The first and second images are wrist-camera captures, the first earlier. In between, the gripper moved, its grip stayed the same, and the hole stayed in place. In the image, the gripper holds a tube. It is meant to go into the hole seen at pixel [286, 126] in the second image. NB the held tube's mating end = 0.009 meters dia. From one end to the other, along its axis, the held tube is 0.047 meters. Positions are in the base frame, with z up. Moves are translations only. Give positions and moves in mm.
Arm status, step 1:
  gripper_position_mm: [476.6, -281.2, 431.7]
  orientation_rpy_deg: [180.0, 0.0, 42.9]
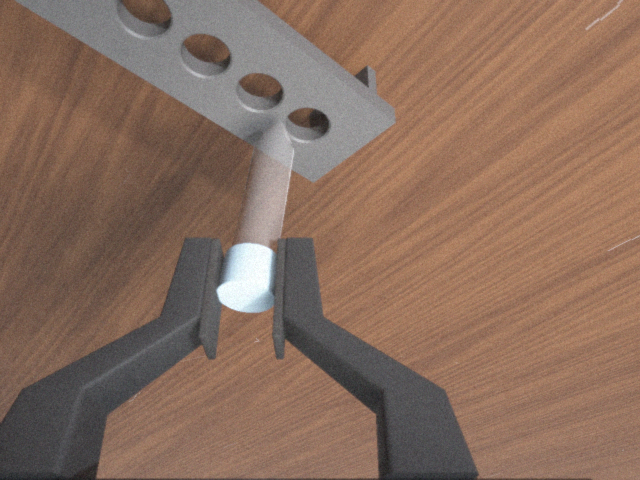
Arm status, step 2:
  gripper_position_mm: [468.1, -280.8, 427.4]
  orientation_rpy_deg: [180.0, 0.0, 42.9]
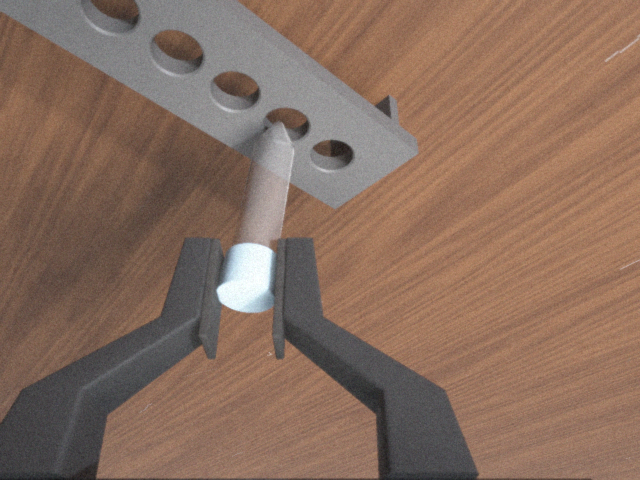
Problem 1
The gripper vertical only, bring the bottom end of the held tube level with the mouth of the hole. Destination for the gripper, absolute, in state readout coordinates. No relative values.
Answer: [468.1, -280.8, 427.2]

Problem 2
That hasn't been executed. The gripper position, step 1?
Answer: [476.6, -281.2, 431.7]

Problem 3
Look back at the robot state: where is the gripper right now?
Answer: [468.1, -280.8, 427.4]

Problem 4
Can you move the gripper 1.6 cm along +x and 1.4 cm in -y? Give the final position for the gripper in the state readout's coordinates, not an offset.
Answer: [484.1, -294.8, 427.4]

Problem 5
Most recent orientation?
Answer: [180.0, 0.0, 42.9]
